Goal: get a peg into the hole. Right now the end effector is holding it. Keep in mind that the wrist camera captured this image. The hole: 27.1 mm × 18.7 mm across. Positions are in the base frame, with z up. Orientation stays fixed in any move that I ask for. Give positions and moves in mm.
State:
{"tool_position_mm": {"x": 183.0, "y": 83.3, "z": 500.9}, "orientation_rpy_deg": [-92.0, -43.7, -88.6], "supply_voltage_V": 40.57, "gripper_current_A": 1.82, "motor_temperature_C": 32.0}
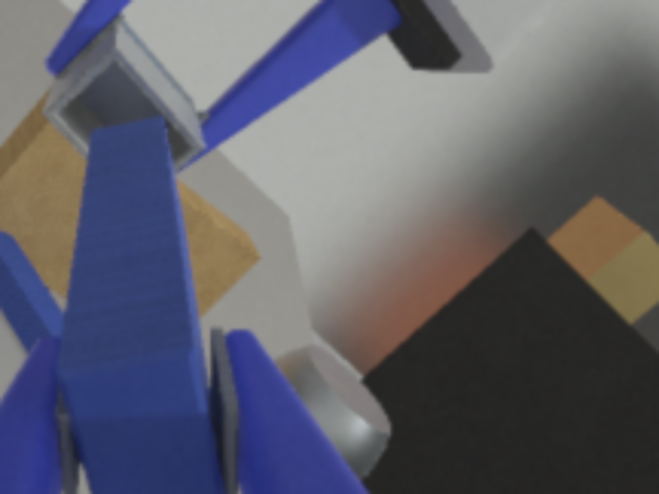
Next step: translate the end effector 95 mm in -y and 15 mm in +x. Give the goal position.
{"x": 198.0, "y": -11.7, "z": 500.9}
